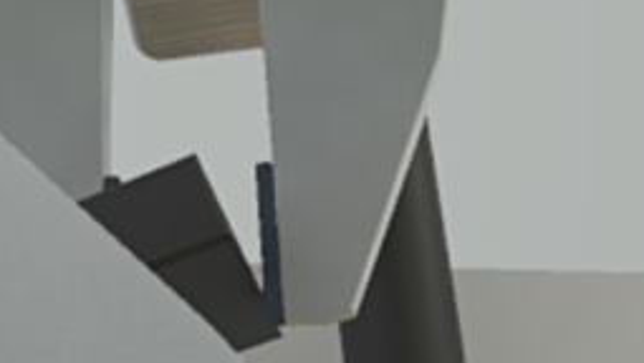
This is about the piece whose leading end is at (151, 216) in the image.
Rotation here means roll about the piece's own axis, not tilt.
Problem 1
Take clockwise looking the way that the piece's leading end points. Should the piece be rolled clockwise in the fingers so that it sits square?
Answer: no

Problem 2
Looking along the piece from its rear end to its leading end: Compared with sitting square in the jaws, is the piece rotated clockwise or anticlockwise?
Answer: clockwise

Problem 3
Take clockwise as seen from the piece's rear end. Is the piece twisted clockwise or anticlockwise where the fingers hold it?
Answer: clockwise
